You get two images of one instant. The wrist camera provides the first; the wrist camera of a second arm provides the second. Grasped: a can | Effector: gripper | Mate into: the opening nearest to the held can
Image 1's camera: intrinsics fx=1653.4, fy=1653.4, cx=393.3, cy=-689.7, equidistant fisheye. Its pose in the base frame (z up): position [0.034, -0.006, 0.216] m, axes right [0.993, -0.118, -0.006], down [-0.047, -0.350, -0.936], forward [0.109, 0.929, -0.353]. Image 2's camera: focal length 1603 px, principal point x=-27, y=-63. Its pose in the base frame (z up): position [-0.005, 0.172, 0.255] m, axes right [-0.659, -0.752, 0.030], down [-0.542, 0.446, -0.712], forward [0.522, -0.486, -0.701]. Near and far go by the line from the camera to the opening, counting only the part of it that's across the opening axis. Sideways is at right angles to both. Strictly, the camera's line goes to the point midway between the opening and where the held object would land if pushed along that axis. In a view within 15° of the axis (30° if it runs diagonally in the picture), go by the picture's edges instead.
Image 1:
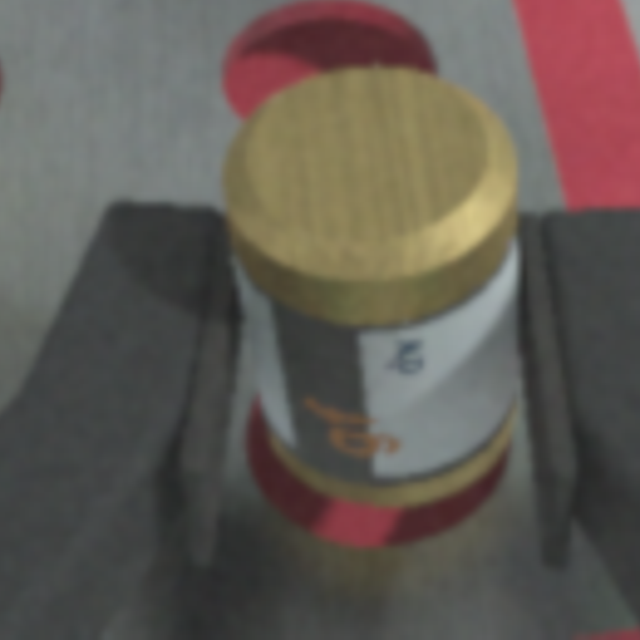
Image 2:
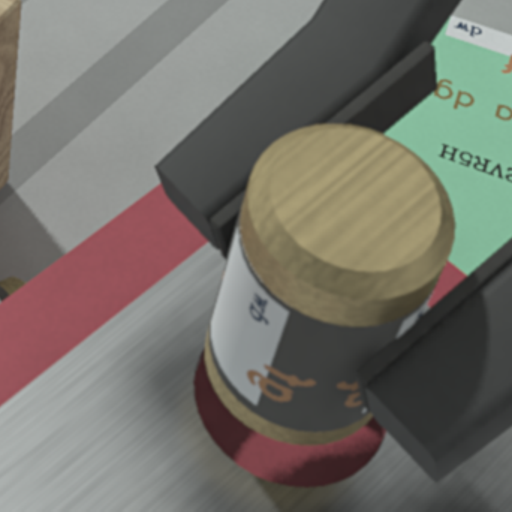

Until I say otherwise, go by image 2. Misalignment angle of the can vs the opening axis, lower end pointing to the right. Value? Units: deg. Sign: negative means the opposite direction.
-1
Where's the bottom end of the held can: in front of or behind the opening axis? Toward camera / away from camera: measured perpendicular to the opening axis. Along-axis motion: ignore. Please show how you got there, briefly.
Image 2: lower end at x=292, y=368, opening at x=290, y=395
Image 1: lower end at x=391, y=416, opening at x=377, y=435
Let g be the gap along the axis, d the offset away from image 2's camera, and s the offset to the right in image 2
s ≈ -0.9 mm
In image 2 it looks 3.1 mm out along the axis: 0.53 g + 0.85 d = 3.1
In image 1 it looks 1.8 mm out along the axis: 0.51 g - 0.74 d - 0.44 s = 1.8
Solving: g = 4.2 mm, d = 1.0 mm
Answer: Behind
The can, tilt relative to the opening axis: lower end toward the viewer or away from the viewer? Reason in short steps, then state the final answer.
Lower end at x=292, y=368
30 mm back along its center line: x=342, y=232
If it were straight, that would be at x=339, y=221
The difference has a component of 10.2 px toward the viewer
At about 7.45 px/mm, that's 10.2 / 7.45 = 1.4 mm
Its tail end leans asin(1.4 / 30) = 3° that way, so its lower end points away from the viewer
Answer: Away
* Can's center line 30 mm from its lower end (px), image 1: x=372, y=208
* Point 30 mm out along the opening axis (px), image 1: x=372, y=246
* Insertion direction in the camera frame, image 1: [0.01, 0.94, 0.35]
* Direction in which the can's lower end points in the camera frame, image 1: [0.05, 0.94, 0.33]
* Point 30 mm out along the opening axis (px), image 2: x=337, y=253
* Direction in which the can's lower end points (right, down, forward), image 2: [-0.03, 0.68, 0.74]
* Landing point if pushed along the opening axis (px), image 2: x=286, y=386
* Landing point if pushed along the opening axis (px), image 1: x=391, y=439
